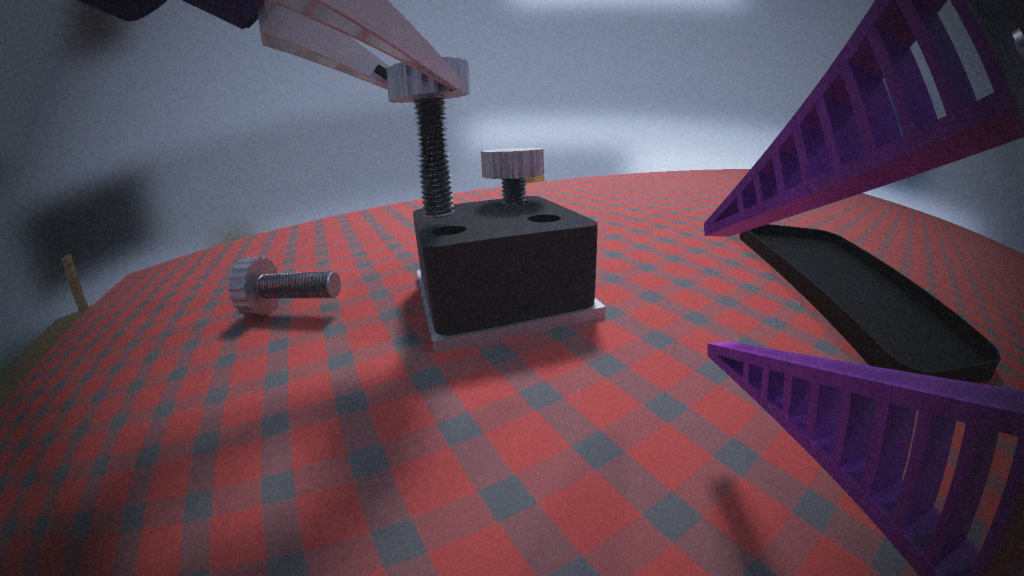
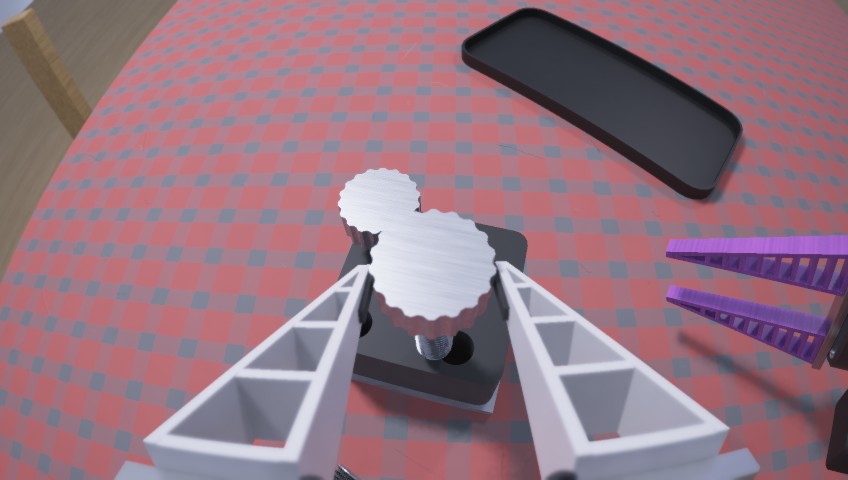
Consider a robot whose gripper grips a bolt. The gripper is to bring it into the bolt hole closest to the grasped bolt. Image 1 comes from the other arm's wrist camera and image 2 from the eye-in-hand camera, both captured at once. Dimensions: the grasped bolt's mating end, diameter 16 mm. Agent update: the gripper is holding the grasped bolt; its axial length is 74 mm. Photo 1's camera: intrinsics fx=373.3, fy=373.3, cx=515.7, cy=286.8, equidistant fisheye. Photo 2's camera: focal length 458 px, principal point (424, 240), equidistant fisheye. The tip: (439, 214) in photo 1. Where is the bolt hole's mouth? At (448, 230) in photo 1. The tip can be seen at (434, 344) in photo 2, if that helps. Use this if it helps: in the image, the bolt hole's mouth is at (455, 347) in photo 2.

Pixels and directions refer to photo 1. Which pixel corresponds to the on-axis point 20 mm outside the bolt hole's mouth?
(444, 189)
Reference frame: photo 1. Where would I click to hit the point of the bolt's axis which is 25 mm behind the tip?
(434, 164)
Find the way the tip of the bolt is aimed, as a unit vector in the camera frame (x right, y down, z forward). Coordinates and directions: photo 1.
[0.04, 0.91, 0.41]
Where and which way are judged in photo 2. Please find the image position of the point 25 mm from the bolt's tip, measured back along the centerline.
(433, 322)
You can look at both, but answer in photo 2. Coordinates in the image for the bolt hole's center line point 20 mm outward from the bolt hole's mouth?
(457, 331)
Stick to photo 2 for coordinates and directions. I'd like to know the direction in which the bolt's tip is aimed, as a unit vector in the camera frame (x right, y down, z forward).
[0.03, 0.54, 0.84]
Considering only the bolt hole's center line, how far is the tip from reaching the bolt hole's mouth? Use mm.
6.4 mm
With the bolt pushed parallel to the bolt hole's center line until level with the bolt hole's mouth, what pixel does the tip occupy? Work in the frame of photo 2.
(434, 348)
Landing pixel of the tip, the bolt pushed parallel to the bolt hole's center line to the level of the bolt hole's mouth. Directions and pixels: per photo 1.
(440, 226)
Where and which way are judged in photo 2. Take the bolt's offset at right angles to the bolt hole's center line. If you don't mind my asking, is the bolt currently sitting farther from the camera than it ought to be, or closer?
closer
